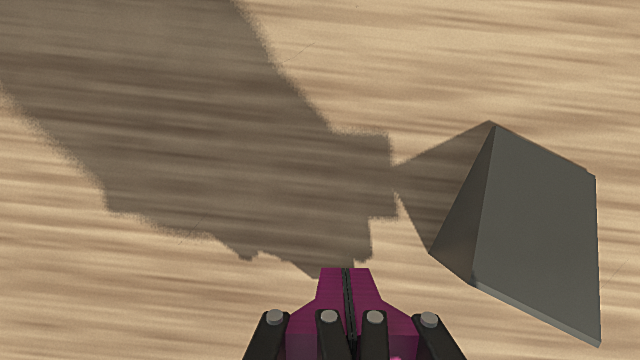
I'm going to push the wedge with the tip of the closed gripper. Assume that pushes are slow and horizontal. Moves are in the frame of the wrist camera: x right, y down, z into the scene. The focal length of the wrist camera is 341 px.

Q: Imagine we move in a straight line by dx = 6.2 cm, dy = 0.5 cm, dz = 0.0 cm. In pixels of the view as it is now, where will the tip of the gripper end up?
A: (516, 298)

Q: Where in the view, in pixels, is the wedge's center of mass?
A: (517, 238)

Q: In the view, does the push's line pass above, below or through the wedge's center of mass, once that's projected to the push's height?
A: Below it

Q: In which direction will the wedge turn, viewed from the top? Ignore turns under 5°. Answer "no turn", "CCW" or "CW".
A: CCW
